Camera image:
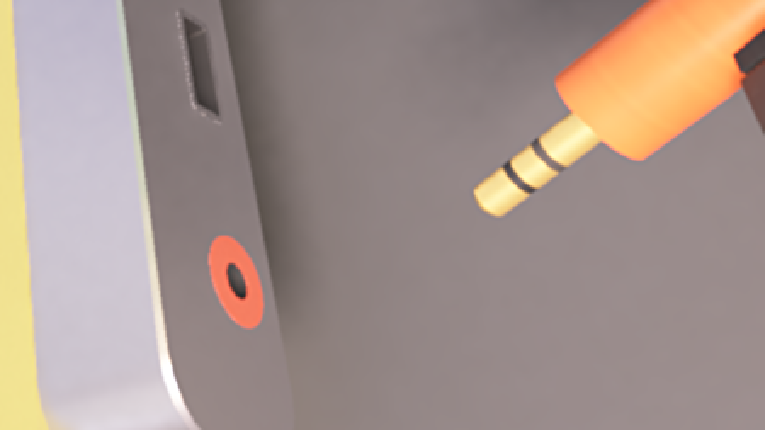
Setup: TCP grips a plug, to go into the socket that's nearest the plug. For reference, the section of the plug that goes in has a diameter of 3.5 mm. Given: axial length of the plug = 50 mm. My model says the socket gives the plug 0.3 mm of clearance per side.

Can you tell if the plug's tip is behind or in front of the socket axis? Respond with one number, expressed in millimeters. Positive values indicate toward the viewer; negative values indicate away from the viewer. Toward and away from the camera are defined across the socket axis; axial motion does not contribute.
-2.7
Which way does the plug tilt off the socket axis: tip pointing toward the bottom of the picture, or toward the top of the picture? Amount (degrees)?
down, 19°
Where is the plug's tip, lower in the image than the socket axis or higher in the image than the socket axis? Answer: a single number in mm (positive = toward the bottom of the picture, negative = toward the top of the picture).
-0.6
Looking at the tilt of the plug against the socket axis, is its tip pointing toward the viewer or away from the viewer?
away
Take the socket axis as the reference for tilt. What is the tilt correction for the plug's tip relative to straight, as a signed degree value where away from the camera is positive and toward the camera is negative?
-7°
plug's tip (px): (484, 204)
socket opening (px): (236, 281)
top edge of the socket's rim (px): (230, 262)
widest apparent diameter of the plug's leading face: 27 px
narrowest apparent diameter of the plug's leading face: 9 px
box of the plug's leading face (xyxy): [474, 194, 494, 214]
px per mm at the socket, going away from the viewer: 4.3
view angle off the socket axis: 62°
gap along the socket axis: 27.0 mm
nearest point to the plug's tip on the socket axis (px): (479, 212)
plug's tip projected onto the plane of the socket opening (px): (245, 272)
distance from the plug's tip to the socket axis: 2.7 mm
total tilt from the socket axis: 21°
